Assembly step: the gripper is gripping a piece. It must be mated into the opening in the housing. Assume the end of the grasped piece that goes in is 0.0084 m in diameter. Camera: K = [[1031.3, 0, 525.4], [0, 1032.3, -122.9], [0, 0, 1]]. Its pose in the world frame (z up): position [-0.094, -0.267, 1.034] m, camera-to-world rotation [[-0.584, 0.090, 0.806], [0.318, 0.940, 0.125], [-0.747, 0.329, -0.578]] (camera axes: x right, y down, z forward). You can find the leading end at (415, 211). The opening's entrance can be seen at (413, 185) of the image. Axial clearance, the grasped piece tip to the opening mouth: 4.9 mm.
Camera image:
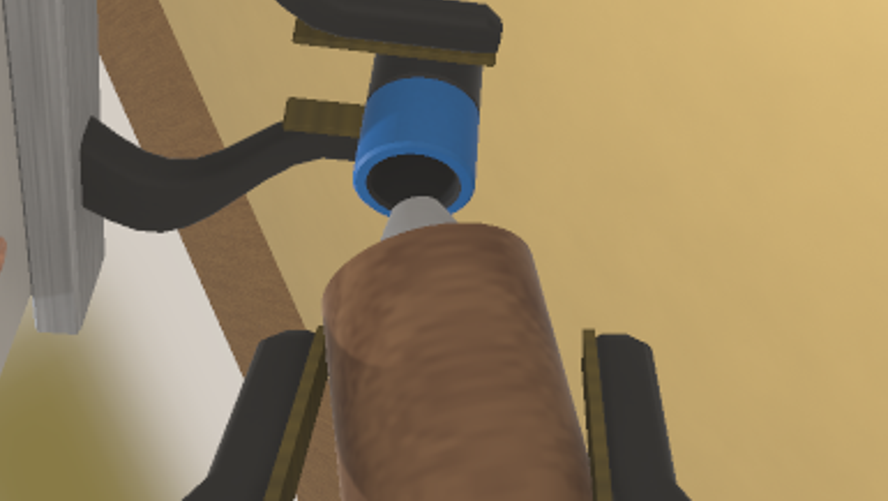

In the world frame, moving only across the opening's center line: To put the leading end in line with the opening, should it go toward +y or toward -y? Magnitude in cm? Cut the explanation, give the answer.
0.1 cm +y

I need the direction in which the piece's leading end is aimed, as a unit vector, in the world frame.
[0.69, -0.56, -0.45]

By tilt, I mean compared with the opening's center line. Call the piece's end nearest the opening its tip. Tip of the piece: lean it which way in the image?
Right

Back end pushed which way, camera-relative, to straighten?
Toward the camera.

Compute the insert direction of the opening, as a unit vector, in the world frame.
[0.60, -0.43, -0.67]

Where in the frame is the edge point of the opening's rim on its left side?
(370, 181)

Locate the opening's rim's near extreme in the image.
(417, 157)

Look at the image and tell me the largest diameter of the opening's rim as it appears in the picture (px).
87

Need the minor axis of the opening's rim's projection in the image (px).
56

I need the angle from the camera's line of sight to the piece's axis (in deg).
56.8

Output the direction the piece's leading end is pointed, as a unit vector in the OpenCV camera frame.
[-0.24, -0.61, 0.75]

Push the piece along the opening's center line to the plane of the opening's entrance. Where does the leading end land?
(420, 173)

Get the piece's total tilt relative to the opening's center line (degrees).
15.4
